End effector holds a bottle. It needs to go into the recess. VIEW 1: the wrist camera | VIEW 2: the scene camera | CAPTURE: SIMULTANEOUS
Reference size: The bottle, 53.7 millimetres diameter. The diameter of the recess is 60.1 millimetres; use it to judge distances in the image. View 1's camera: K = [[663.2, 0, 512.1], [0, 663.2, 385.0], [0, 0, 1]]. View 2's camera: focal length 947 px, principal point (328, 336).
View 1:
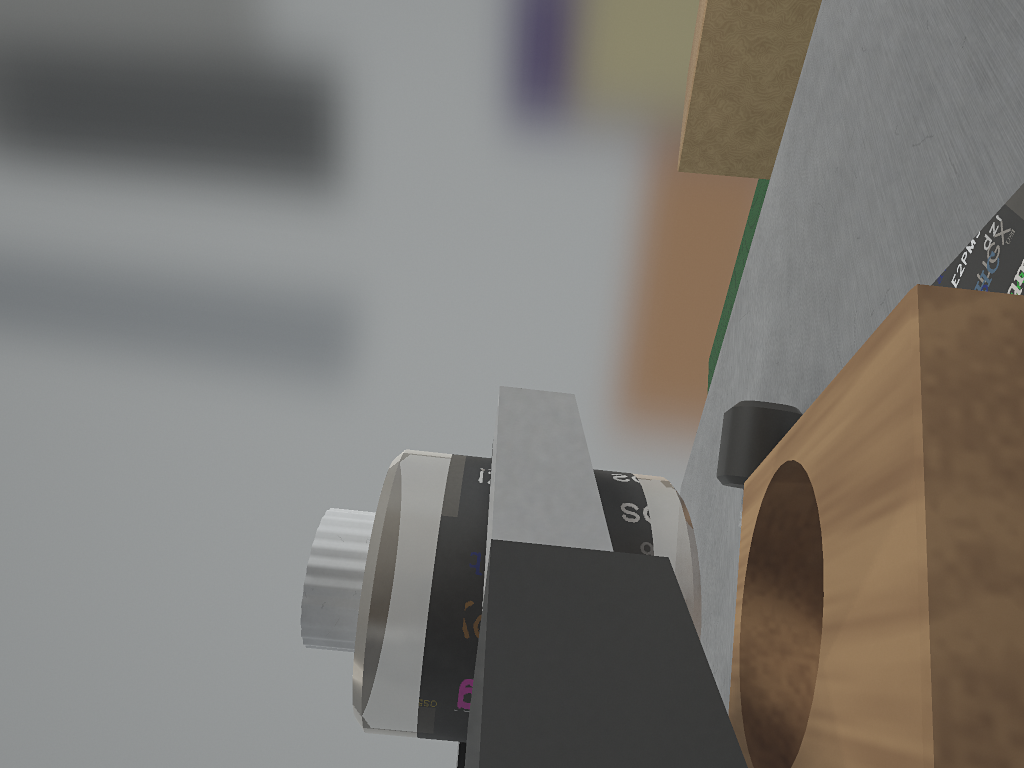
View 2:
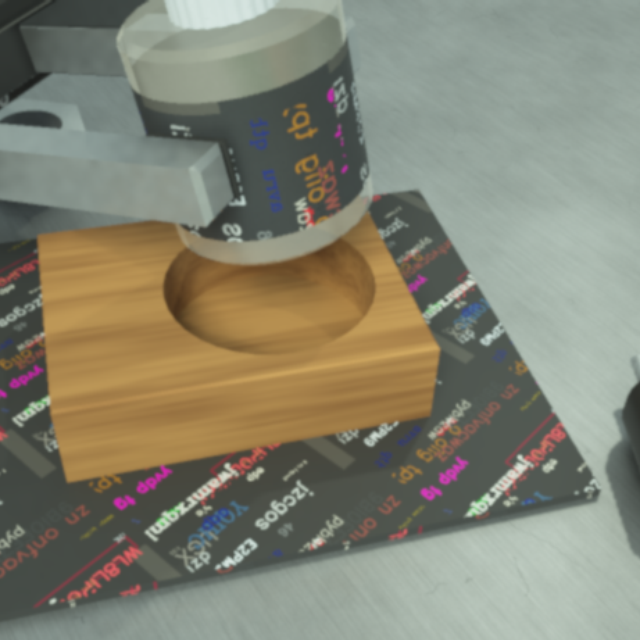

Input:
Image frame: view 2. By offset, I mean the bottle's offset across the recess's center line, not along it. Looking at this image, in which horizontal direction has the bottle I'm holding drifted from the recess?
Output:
To the right.
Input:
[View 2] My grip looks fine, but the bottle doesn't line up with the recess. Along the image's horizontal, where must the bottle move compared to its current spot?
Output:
To the left of it.
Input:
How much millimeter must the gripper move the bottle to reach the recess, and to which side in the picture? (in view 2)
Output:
2.0 mm to the left
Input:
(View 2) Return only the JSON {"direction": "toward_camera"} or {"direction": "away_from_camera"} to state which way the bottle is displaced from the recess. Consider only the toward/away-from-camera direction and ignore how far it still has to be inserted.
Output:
{"direction": "away_from_camera"}
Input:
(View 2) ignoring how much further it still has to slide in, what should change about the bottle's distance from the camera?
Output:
make it closer
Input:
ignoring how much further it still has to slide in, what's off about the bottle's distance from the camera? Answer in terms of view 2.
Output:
it's too far
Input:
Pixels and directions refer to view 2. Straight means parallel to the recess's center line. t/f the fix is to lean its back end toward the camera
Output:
true
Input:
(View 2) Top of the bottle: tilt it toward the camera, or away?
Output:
Toward
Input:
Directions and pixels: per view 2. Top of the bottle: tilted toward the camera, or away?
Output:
Away
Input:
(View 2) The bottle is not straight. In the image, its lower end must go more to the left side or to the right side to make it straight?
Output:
left
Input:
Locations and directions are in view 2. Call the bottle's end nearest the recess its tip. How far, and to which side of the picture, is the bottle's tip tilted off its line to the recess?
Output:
11° to the right
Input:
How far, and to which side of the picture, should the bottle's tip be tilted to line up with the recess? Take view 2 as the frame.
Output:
11° to the left
